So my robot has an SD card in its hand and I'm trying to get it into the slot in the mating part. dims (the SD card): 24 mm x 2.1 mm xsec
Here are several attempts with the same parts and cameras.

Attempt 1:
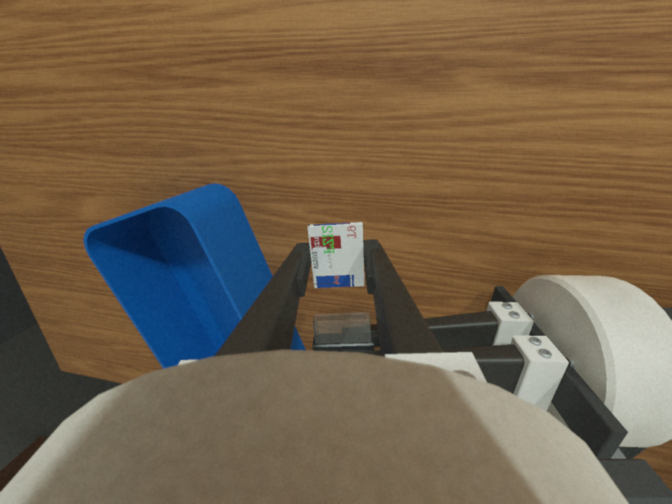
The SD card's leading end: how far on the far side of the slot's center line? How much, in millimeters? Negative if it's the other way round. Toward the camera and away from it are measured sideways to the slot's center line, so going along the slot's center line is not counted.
0.0

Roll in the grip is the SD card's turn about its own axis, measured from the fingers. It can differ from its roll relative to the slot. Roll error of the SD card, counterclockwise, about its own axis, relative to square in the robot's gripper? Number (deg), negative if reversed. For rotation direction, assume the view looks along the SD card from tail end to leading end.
0

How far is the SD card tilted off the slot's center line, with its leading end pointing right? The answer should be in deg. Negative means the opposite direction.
0

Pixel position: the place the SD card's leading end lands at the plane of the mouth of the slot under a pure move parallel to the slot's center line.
[341, 317]

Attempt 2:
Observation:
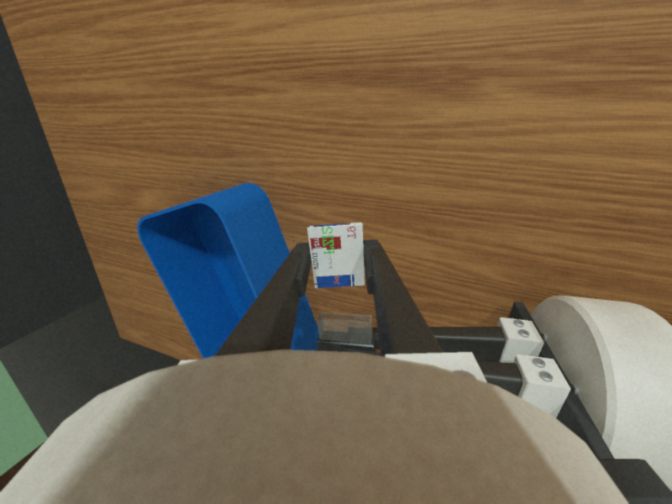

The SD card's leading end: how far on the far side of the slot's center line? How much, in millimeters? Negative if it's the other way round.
-6.4

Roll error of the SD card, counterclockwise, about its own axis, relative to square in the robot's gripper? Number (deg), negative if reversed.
1

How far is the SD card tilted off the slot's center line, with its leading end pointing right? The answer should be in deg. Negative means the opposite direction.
1

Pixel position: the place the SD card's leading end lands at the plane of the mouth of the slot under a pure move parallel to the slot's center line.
[342, 325]

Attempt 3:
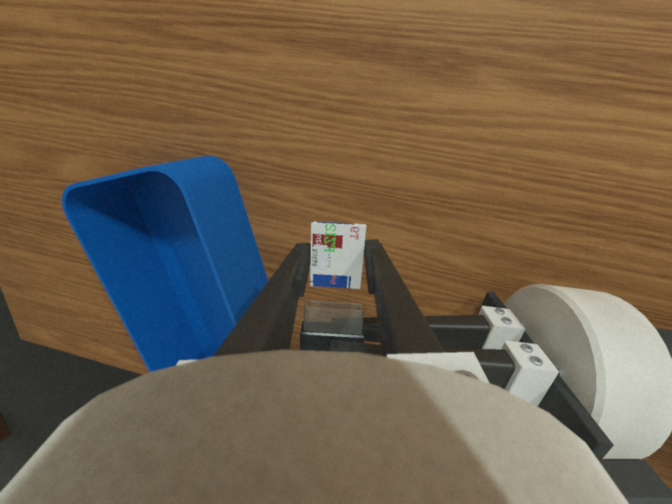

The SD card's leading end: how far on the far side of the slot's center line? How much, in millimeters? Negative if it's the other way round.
2.2

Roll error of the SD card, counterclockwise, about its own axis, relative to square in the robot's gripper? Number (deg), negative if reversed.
0

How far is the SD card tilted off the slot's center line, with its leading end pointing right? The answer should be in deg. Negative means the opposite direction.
0

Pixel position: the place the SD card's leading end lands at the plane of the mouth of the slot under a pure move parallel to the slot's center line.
[334, 303]
